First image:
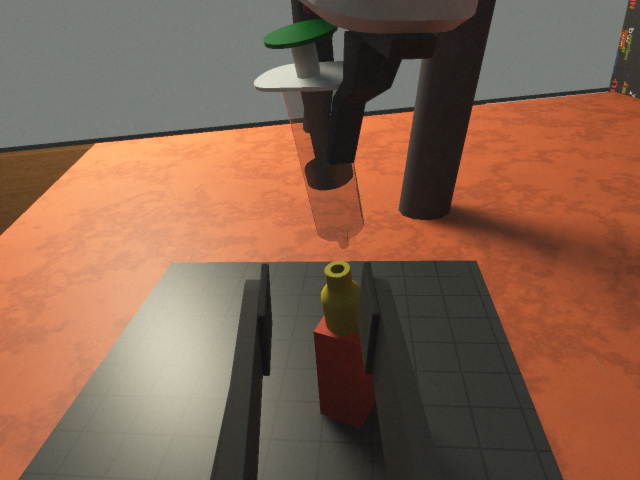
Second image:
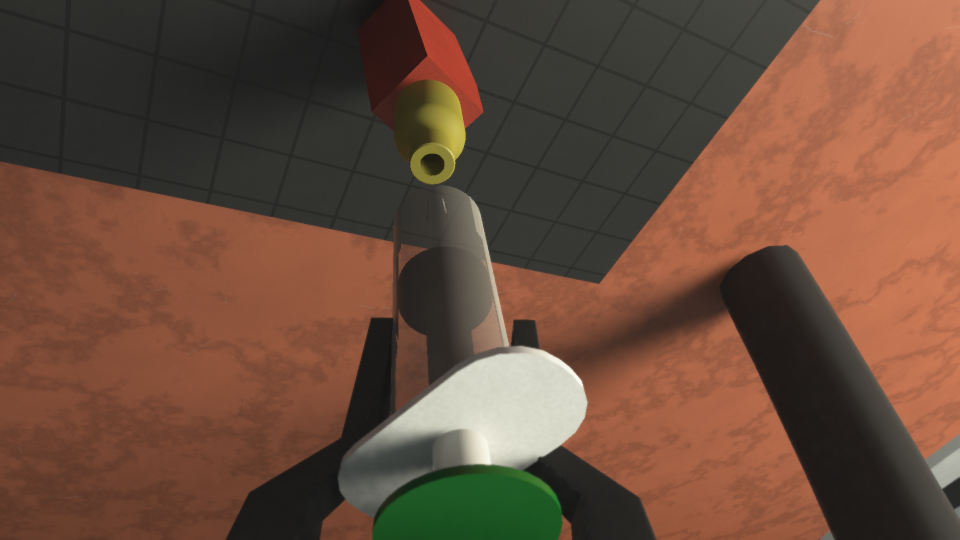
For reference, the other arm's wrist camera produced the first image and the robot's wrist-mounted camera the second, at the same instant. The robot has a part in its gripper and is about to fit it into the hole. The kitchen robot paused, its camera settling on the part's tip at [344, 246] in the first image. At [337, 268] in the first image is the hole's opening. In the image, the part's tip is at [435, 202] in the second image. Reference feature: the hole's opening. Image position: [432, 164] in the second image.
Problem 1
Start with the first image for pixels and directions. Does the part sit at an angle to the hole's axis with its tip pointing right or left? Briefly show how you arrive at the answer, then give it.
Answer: Tip at [344, 246]
50 mm back along its center line: [324, 150]
If it were straight, that would be at [330, 149]
The difference has a component of 6.2 px left
At about 2.47 px/mm, that's 6.2 / 2.47 = 2.5 mm
Its rear end leans asin(2.5 / 50) = 3° that way, so its tip points right
=> Right
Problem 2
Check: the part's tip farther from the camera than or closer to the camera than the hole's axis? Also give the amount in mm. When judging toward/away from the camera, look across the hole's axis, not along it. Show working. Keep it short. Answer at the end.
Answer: The first image: tip at [344, 246], hole at [337, 268]
The second image: tip at [435, 202], hole at [432, 164]
Let g be the gap along the axis, d the offset away from the first image's camera, and s the offset to the right in the first image
s ≈ 4.8 mm
In the first image it looks 10.1 mm out along the axis: 0.76 g + 0.65 d - 0.01 s = 10.1
In the second image it looks 0.1 mm across the axis (right is positive): 0.95 d - 0.32 s = 0.1
Solving: g = 11.9 mm, d = 1.7 mm
=> 1.7 mm farther
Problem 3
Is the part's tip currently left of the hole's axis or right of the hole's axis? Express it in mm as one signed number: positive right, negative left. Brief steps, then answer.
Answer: Tip at [344, 246], hole at [337, 268]
Gap along the axis ≈ 11.8 mm
Pushed straight in, it lands at [346, 265]
Its miss has a component of 10.0 px right
Scale that way ≈ 2.07 px/mm
Offset = 10.0 / 2.07 = 4.8 mm
=> 4.8
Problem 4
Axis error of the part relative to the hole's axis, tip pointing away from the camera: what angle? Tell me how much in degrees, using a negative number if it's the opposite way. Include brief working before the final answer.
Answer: If it were straight, the part would be seen about 52° from end-on
It's seen about 52° from end-on
Its rear end leans 52 - 52 = 0°
=> 0
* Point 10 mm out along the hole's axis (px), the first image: [334, 252]
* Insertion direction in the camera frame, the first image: [0.16, 0.78, 0.60]
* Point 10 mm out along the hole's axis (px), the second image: [433, 182]
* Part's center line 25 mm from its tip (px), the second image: [440, 253]
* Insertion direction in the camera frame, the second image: [-0.10, -0.60, 0.79]
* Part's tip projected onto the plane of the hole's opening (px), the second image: [434, 181]
